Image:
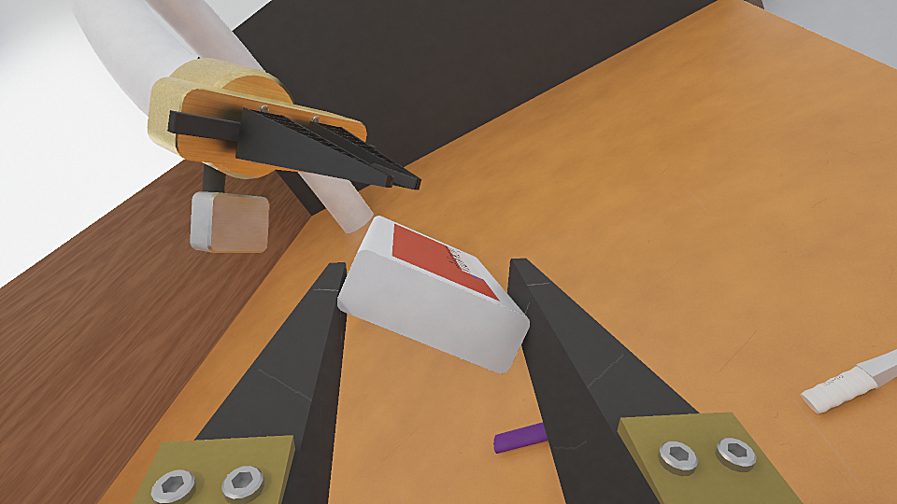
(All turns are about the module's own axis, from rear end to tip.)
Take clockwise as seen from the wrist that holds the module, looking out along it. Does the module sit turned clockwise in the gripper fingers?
yes

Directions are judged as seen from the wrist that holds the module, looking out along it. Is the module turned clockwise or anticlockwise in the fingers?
clockwise

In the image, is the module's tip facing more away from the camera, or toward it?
away
